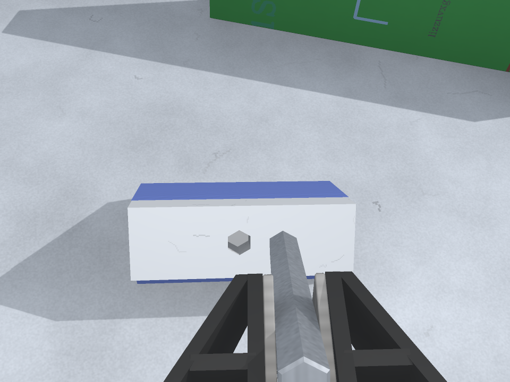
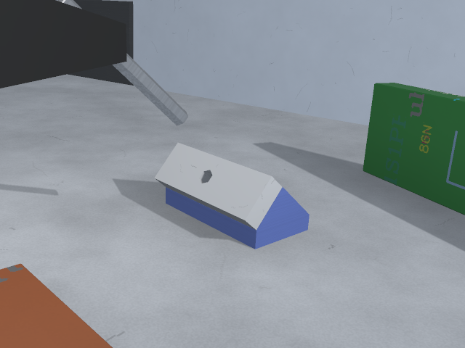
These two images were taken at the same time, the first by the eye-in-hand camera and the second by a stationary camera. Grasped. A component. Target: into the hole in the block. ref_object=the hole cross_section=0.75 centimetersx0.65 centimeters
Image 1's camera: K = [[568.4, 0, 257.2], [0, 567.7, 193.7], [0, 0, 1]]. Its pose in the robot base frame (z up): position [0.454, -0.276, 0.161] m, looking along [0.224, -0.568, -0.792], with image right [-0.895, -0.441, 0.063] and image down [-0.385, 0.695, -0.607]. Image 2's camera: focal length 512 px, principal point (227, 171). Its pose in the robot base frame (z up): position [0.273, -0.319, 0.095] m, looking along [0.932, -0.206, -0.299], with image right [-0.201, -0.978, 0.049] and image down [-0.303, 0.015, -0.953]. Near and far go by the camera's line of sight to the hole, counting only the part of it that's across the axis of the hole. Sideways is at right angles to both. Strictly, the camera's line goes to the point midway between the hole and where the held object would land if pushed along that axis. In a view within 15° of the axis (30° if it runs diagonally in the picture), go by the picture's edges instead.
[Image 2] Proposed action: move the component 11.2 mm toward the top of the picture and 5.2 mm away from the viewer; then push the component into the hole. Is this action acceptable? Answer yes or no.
No. That move goes the wrong way. Tilt the component's tail end 5.9° toward the viewer, pivoting on its tip. Shift the component 11.2 mm toward the bottom of the picture and 5.2 mm away from the viewer. Then guide it straight in.
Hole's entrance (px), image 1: (239, 242)
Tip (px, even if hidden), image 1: (283, 245)
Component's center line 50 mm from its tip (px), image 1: (297, 338)
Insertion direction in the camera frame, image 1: [-0.09, -0.20, 0.97]
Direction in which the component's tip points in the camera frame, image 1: [0.00, -0.17, 0.99]
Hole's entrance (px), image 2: (205, 176)
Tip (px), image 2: (182, 119)
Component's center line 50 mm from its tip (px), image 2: (89, 30)
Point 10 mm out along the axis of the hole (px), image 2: (192, 165)
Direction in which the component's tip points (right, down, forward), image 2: [0.58, 0.55, 0.61]
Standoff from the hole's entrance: 34.7 mm
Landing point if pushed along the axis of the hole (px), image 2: (228, 163)
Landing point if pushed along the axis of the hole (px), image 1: (266, 209)
